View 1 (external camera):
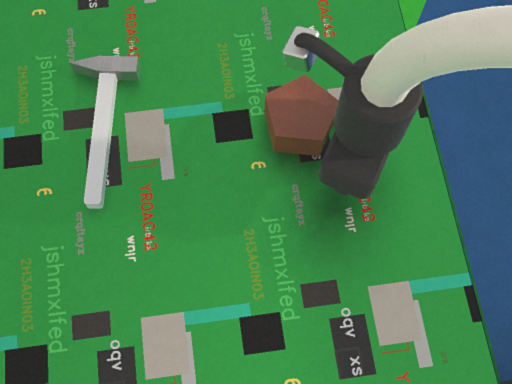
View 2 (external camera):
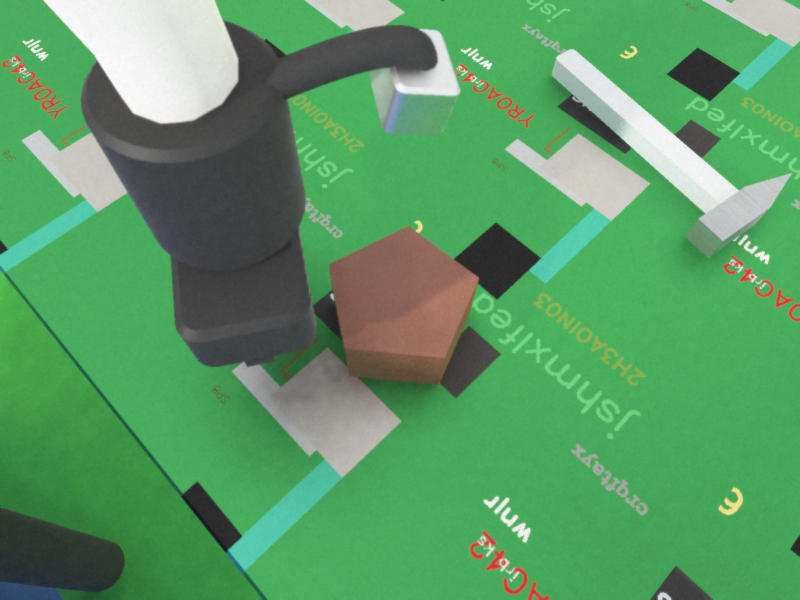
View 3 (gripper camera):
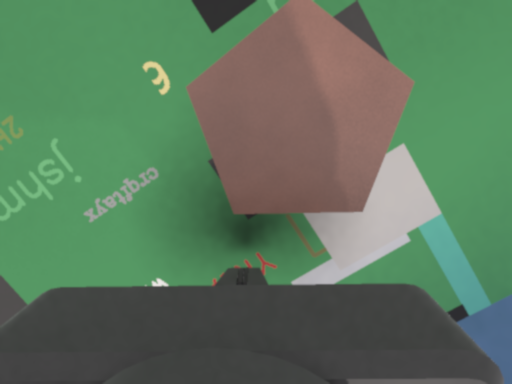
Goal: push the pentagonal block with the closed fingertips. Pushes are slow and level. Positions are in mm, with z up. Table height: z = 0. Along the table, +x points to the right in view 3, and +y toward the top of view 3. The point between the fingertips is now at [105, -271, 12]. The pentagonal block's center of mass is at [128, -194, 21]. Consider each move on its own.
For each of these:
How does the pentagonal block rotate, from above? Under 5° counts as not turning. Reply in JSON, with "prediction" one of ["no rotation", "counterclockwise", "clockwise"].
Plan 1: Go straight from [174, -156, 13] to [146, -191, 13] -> {"prediction": "clockwise"}
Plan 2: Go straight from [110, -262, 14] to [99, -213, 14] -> {"prediction": "clockwise"}
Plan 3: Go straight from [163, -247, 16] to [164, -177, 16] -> {"prediction": "counterclockwise"}
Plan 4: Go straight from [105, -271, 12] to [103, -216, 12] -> {"prediction": "clockwise"}
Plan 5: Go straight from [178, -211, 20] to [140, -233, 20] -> {"prediction": "clockwise"}
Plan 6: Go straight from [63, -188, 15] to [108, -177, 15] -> {"prediction": "clockwise"}
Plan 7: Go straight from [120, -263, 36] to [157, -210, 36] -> {"prediction": "counterclockwise"}
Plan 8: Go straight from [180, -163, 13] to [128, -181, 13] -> {"prediction": "counterclockwise"}
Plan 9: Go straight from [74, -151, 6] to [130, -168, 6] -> {"prediction": "clockwise"}
